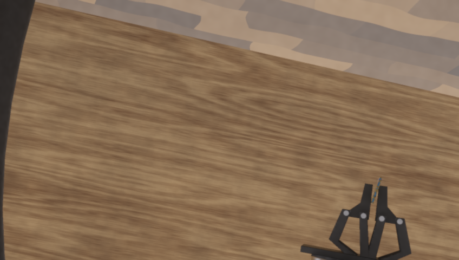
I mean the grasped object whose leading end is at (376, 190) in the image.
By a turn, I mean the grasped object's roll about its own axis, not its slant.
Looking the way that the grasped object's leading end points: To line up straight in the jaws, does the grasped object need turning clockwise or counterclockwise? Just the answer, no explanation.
clockwise
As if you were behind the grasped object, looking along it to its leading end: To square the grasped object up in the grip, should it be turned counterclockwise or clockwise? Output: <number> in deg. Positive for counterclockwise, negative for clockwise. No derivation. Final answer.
-11.4
